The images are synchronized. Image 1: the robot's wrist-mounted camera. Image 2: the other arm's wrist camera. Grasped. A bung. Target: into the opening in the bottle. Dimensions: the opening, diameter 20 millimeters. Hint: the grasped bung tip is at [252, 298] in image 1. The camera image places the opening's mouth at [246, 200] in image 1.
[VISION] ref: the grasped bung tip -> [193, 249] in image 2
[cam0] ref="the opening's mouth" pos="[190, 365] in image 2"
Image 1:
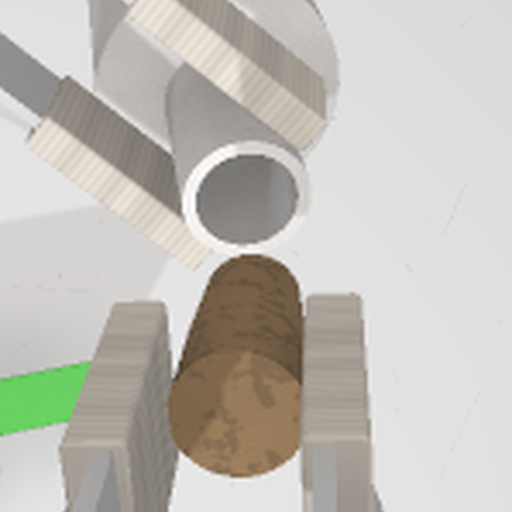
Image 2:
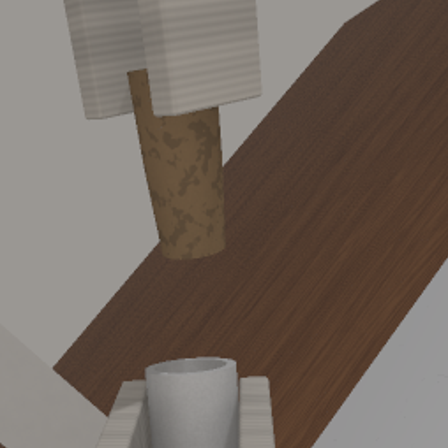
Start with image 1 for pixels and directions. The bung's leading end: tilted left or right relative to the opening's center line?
right

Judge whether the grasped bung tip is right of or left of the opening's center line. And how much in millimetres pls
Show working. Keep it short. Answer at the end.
Leading end at [252, 298], opening at [246, 200]
Gap along the axis ≈ 31.0 mm
Pushed straight in, it lands at [231, 210]
Its miss has a component of 17.4 px left
Scale that way ≈ 5.2 px/mm
Offset = 17.4 / 5.2 = 3.3 mm
Final answer: left, 3.3 mm

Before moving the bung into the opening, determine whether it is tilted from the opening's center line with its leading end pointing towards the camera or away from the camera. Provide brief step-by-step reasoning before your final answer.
If it were straight, the bung would be seen about 35° from end-on
It's seen about 23° from end-on
Its back end leans 35 - 23 = 12° towards the camera, so its leading end points away from the camera
Final answer: away
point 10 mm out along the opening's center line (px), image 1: [253, 226]
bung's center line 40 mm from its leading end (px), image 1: [239, 404]
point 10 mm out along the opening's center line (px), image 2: [187, 329]
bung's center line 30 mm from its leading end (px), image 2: [178, 127]
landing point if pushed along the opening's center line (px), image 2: [202, 365]

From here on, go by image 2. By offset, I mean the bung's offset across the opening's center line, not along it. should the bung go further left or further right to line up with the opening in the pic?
further left

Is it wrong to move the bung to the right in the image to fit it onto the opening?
Yes
